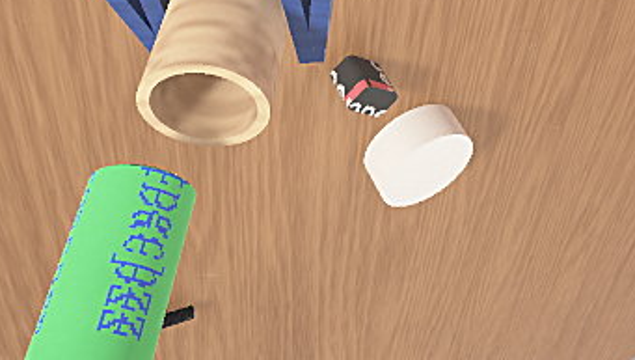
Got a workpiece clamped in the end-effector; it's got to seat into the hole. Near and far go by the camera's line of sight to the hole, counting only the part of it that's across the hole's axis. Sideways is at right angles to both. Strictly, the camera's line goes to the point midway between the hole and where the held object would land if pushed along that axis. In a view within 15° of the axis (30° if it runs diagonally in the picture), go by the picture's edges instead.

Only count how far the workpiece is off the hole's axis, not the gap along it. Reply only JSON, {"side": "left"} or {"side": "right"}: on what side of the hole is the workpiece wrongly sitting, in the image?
{"side": "left"}

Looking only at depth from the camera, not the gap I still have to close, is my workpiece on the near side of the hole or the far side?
It's on the far side.

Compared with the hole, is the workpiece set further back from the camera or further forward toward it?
Further back

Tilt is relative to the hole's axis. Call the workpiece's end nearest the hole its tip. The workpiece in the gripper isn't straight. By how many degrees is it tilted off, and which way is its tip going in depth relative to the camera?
9.1°, tip toward the camera

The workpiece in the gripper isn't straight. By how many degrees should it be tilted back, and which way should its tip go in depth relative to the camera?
9.1°, tip away from the camera

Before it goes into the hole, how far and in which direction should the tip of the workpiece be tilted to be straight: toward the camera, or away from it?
9.1° away from the camera
